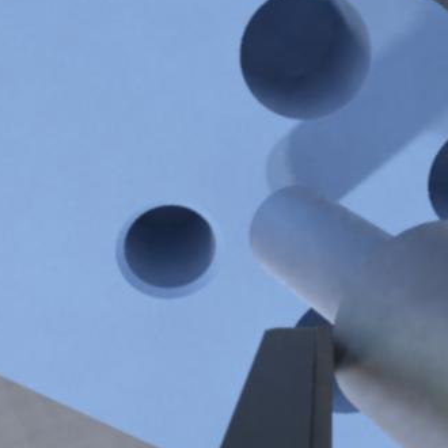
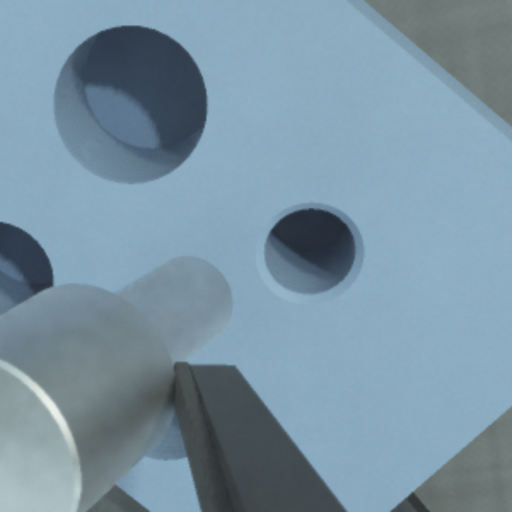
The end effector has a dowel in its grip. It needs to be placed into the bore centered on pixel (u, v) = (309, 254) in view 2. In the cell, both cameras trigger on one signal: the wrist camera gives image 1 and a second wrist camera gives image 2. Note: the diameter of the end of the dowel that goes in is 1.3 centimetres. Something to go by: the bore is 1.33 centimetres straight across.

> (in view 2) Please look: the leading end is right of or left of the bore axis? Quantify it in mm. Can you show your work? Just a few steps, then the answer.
Leading end at (190, 299), bore at (309, 254)
Gap along the axis ≈ 8.6 mm
Pushed straight in, it lands at (196, 280)
Its miss has a component of 106.9 px left
Scale that way ≈ 6.72 px/mm
Offset = 106.9 / 6.72 = 15.9 mm
So: 15.9 mm left
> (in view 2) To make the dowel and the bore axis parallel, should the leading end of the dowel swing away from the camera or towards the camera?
away
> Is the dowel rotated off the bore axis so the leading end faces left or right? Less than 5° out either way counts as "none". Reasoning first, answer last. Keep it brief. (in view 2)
Leading end at (190, 299)
50 mm back along its center line: (11, 434)
If it were straight, that would be at (144, 455)
The difference has a component of 137.7 px left
At about 9.07 px/mm, that's 137.7 / 9.07 = 15.2 mm
Its tail end leans asin(15.2 / 50) = 18° that way, so its leading end points right
So: right
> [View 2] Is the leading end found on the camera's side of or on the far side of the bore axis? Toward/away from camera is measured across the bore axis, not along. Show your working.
View 2: leading end at (190, 299), bore at (309, 254)
View 1: leading end at (291, 229), bore at (170, 250)
Let g be the gap along the axis, d the offset away from view 2's camera, and s the offset to the right in view 2
s ≈ -15.9 mm
In view 2 it looks 6.3 mm out along the axis: 0.3 g + 0.94 d + 0.15 s = 6.3
In view 1 it looks -0.4 mm out along the axis: 0.4 g - 0.91 d - 0.13 s = -0.4
Solving: g = 8.6 mm, d = 6.5 mm
So: far side
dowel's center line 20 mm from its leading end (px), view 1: (368, 283)
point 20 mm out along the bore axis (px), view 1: (179, 312)
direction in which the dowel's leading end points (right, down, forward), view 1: [-0.51, -0.31, 0.80]
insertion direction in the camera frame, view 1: [-0.22, -0.36, 0.91]
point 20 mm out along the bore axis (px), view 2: (308, 299)
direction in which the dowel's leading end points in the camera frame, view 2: [0.51, -0.38, 0.78]
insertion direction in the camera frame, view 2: [0.22, -0.42, 0.88]
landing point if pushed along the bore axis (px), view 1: (281, 208)
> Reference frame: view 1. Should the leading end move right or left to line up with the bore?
left
